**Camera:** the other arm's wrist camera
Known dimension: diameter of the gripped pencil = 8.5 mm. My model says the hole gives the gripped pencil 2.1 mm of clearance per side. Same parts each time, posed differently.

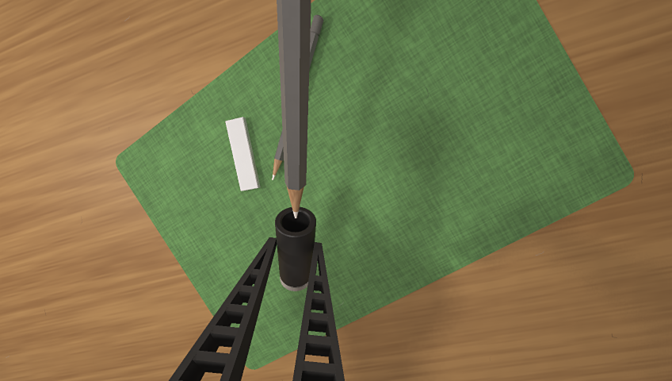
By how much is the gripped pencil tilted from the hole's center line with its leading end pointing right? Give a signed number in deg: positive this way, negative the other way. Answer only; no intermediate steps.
0

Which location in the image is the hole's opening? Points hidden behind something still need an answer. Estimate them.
x=295, y=220

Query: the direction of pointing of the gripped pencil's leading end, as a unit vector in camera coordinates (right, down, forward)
[-0.10, 0.76, 0.65]

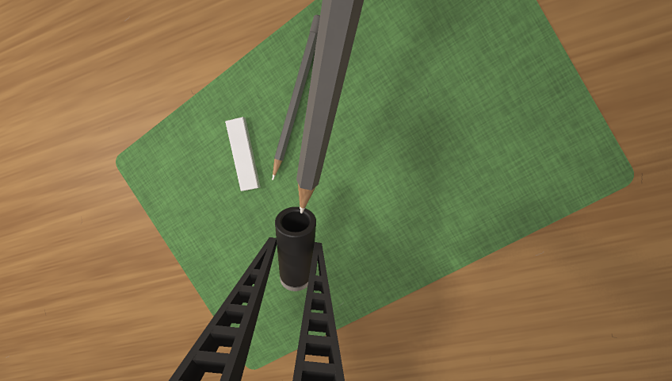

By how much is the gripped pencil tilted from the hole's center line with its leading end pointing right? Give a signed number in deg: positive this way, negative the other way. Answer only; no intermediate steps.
-6

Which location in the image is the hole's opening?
x=295, y=220

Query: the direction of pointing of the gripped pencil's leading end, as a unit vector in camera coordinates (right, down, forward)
[-0.22, 0.65, 0.73]

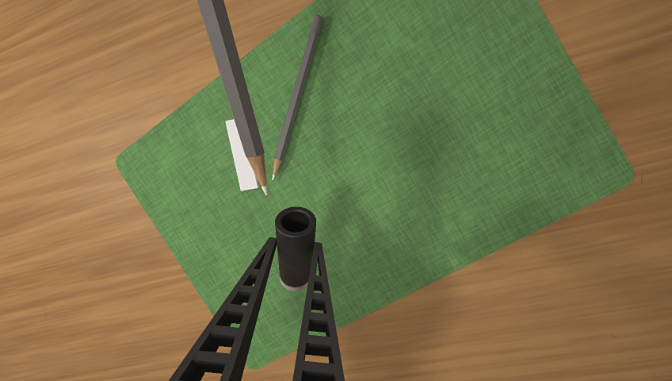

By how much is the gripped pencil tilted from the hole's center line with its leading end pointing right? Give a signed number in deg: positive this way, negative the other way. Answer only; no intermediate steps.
9

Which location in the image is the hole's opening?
x=295, y=220

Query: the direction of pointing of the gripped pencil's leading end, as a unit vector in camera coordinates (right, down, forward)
[0.11, 0.87, 0.49]

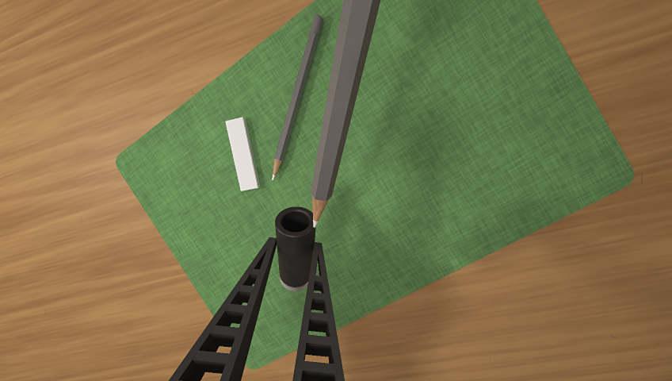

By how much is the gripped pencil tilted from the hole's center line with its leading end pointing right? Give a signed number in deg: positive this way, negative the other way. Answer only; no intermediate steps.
-5

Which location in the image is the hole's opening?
x=295, y=220

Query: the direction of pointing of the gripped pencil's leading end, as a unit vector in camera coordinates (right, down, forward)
[-0.19, 0.75, 0.64]

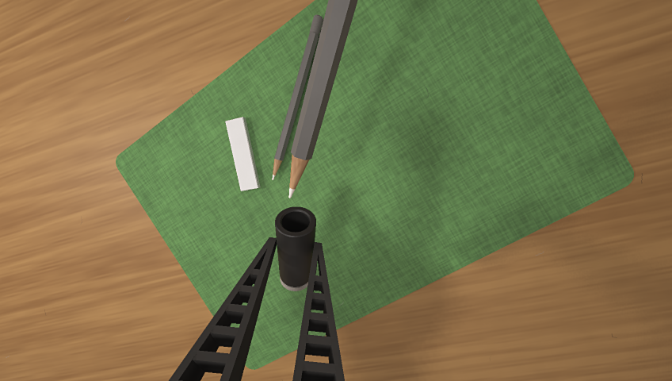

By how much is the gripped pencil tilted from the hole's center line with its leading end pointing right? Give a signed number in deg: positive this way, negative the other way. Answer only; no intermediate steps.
-14

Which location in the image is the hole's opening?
x=295, y=220

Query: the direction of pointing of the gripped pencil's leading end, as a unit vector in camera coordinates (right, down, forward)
[-0.31, 0.85, 0.43]

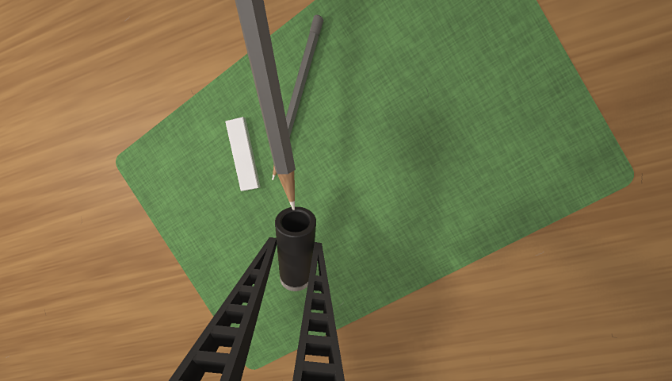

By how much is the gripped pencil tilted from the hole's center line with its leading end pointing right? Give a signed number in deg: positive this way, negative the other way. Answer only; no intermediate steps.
9

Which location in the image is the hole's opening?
x=295, y=220

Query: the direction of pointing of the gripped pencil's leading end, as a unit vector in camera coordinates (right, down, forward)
[0.08, 0.85, 0.52]
